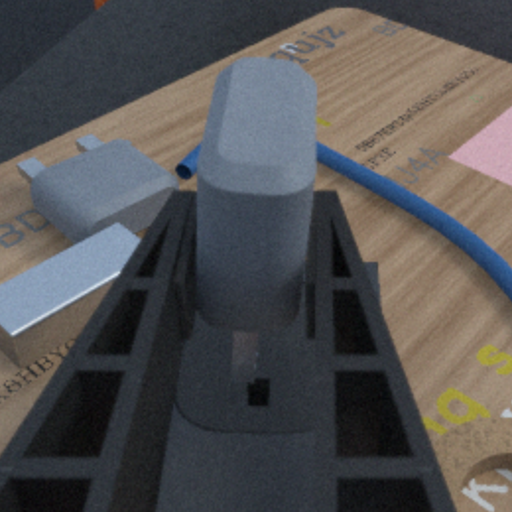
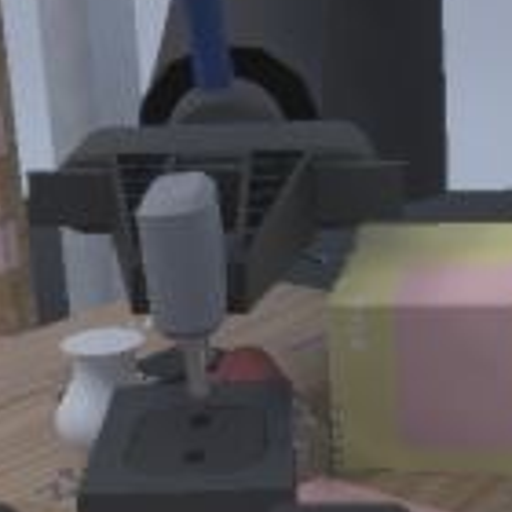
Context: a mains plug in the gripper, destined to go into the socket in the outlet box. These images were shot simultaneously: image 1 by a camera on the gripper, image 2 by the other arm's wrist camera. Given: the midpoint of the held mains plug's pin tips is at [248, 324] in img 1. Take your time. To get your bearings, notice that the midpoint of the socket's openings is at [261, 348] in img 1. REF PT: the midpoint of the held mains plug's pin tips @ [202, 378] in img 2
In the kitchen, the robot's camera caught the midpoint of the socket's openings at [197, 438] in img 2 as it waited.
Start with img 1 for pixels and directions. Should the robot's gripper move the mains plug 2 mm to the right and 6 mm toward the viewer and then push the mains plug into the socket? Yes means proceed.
No. That move goes the wrong way. Tilt the mains plug's top 3° to the left, pivoting on its bottom. Shift the mains plug 2 mm to the right and 6 mm away from the viewer. Then guide it straight in.
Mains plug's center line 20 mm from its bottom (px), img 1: [253, 244]
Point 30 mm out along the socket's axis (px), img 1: [260, 237]
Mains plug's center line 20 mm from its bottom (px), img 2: [191, 300]
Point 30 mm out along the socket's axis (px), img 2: [187, 321]
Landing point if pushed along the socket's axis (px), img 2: [206, 428]
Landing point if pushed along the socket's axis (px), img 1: [249, 371]
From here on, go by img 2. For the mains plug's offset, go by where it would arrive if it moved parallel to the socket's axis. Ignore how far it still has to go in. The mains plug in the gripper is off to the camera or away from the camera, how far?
Away from the camera, 6 mm.
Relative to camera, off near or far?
Far
